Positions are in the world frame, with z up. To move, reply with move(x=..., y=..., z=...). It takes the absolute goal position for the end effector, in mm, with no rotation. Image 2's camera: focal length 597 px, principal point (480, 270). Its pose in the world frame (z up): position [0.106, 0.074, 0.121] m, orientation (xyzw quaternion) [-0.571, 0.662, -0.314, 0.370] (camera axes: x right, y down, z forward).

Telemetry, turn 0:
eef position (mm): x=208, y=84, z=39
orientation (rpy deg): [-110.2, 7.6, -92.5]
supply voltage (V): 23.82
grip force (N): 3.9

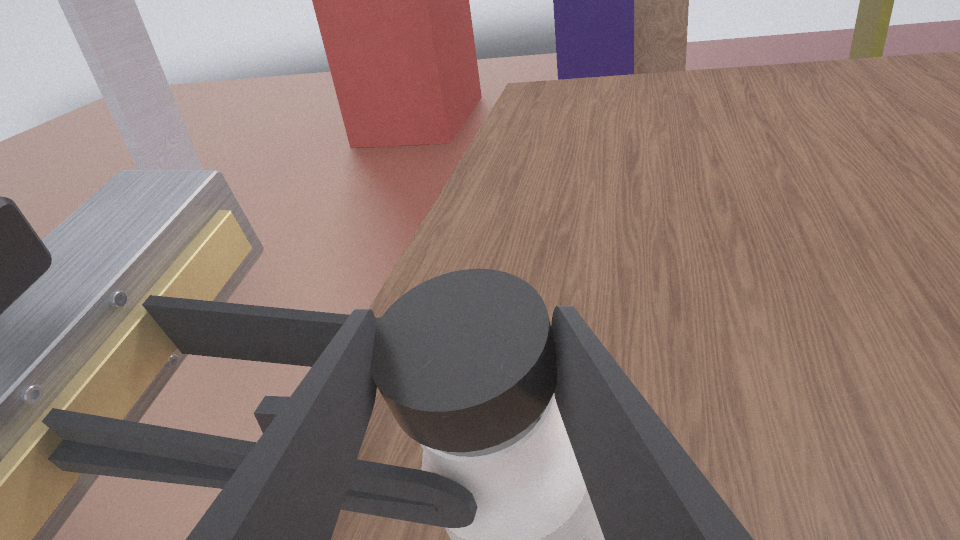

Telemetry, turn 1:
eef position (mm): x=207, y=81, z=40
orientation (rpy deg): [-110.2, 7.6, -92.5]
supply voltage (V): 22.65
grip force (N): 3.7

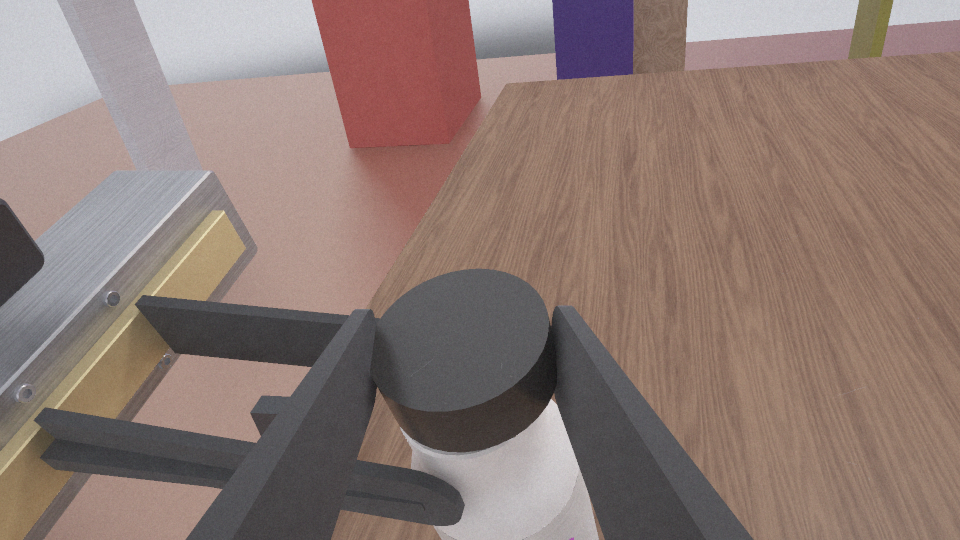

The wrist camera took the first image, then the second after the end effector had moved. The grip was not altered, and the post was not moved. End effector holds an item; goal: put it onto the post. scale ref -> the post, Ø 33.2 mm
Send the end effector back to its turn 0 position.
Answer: move(x=208, y=84, z=39)
